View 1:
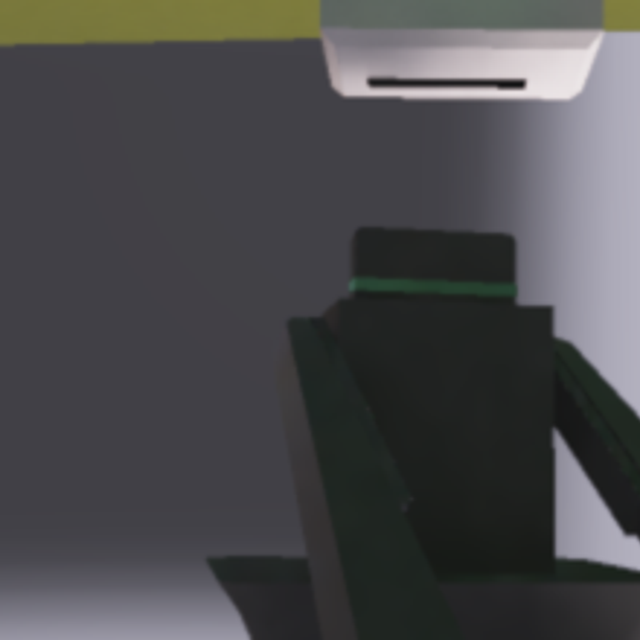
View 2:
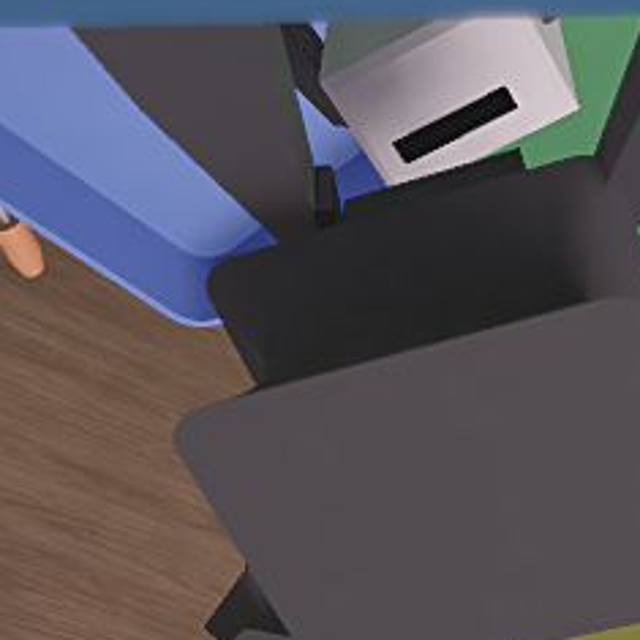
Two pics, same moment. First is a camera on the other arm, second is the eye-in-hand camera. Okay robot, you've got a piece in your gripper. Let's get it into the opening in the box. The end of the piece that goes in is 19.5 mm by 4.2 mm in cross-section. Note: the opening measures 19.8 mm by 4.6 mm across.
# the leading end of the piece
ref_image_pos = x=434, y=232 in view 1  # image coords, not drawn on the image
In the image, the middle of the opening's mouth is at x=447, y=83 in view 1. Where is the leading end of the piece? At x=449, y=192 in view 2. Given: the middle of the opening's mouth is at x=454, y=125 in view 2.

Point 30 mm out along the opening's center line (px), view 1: x=445, y=328
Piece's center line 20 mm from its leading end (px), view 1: x=431, y=404
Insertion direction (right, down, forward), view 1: [0.01, -0.95, 0.31]
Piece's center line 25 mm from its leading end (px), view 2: x=454, y=296
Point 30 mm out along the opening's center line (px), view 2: x=460, y=230
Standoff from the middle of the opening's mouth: 18.7 mm
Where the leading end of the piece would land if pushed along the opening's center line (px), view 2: x=446, y=130
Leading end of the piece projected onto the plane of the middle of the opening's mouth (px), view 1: x=435, y=83

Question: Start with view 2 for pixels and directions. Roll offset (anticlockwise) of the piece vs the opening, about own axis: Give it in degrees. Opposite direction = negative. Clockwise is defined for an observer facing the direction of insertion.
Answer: -11

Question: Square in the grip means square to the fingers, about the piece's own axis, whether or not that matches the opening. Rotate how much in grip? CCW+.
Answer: -18°

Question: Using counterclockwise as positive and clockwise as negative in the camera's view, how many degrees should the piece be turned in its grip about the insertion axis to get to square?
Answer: -18°

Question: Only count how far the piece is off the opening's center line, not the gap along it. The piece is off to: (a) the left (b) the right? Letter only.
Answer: a

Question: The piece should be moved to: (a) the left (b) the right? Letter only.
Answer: b

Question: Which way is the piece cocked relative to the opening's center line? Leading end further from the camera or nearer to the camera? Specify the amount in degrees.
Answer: 1° nearer

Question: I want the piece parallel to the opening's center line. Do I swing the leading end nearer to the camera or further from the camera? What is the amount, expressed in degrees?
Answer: 1° further

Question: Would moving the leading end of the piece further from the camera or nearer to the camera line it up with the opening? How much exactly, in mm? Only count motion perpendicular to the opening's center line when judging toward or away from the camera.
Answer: 0.7 mm nearer

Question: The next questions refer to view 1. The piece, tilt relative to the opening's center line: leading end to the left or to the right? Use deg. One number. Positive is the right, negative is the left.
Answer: 0
